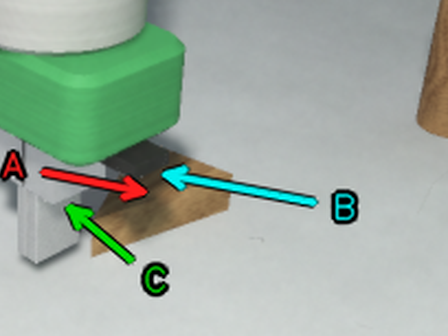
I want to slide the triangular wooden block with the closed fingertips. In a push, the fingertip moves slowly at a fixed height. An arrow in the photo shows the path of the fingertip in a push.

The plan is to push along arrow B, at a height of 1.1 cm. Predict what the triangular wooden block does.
It slides, and turns counterclockwise by about 40° (seen from above).
